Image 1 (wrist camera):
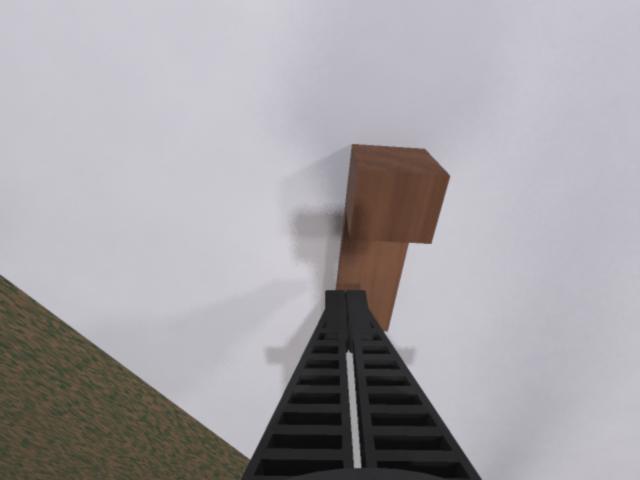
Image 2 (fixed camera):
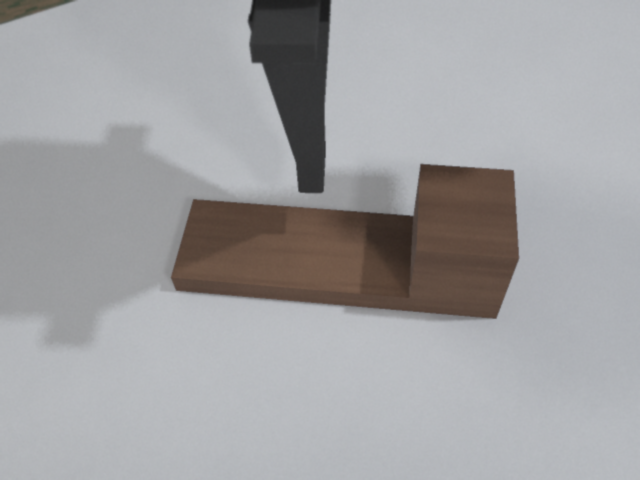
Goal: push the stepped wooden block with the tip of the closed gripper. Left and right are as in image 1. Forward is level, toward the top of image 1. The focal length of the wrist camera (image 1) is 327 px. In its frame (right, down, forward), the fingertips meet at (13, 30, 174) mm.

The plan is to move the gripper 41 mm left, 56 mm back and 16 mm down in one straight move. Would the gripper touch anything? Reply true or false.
false

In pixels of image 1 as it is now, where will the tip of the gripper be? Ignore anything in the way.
(279, 344)

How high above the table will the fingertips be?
18 mm

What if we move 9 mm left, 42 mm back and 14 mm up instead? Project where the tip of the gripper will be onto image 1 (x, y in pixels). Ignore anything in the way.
(327, 370)

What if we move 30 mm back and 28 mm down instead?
(341, 303)

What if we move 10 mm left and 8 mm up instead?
(325, 305)
